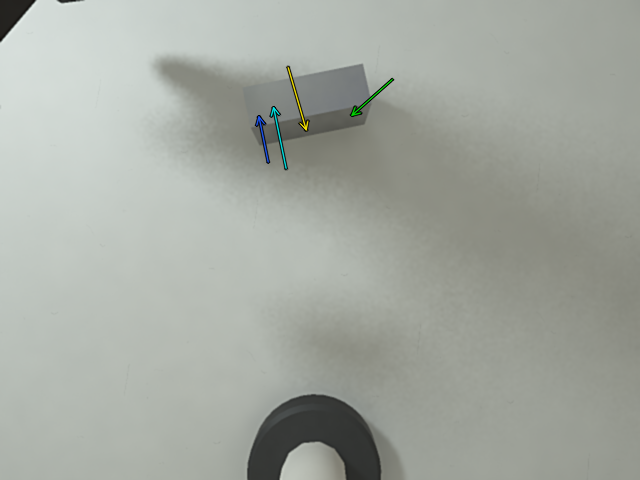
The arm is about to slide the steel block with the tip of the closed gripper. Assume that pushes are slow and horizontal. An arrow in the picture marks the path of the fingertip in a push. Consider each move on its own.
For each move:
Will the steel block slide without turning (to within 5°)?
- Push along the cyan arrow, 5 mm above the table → No
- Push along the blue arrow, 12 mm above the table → No
